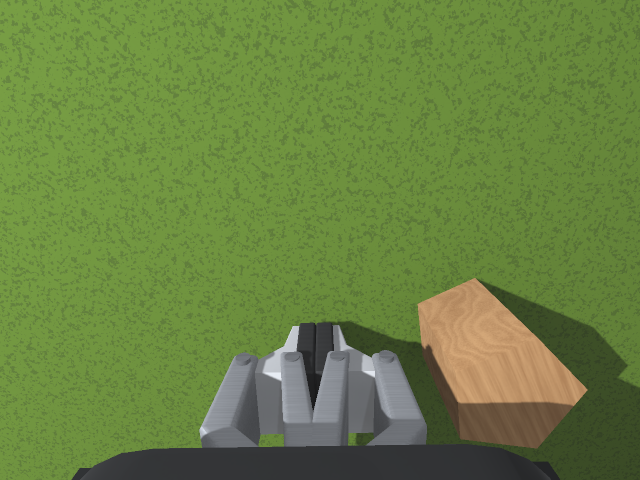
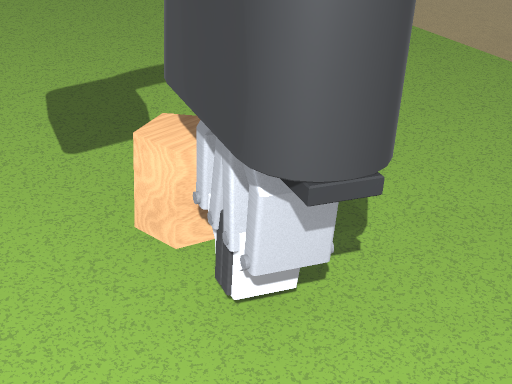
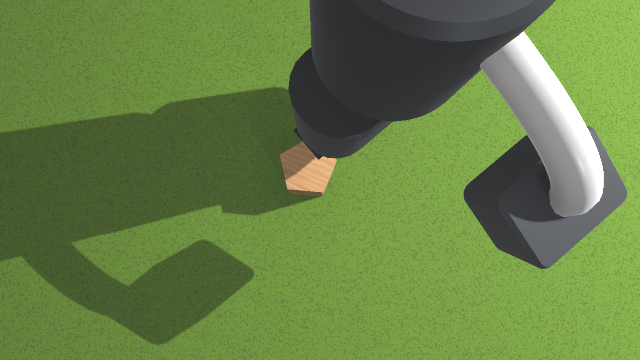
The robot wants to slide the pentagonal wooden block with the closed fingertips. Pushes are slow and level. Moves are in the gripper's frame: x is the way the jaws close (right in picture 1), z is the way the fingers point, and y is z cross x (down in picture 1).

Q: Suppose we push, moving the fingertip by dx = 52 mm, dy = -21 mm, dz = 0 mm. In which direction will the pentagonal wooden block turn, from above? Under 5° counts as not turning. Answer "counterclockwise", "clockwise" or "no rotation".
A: clockwise

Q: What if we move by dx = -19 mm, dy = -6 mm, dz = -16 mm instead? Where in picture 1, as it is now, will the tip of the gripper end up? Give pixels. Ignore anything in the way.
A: (257, 366)
